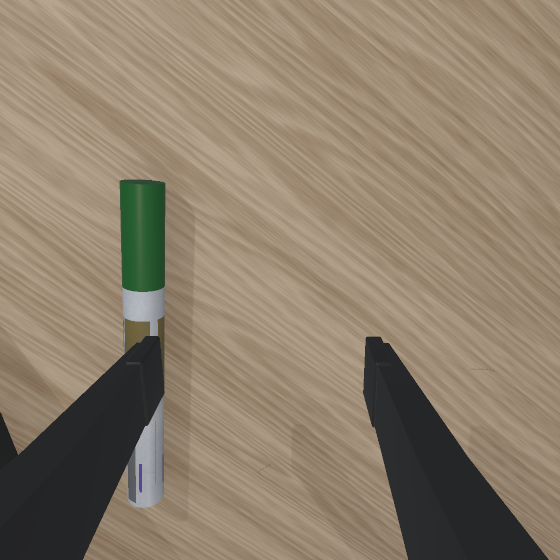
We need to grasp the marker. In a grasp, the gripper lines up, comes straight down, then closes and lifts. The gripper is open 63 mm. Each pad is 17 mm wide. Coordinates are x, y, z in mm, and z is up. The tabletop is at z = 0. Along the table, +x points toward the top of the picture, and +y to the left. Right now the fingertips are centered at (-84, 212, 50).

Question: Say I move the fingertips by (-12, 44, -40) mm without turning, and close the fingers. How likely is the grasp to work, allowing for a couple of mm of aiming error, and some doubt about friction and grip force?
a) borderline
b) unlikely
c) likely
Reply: a
